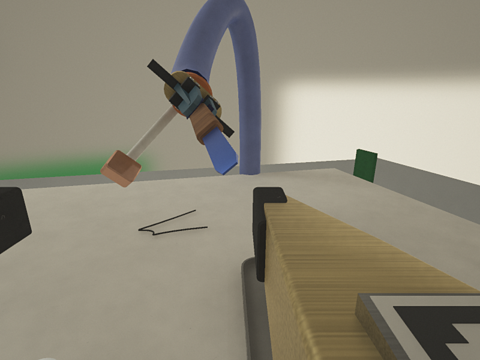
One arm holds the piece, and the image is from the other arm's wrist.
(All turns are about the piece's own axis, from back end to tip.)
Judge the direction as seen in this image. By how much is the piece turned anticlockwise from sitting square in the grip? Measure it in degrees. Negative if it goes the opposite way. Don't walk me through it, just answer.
-9
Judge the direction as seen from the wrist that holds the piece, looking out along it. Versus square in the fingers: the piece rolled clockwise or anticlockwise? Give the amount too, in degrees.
Anticlockwise, 9 deg
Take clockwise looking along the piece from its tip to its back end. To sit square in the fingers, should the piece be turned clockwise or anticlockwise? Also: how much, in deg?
Anticlockwise, 9 deg
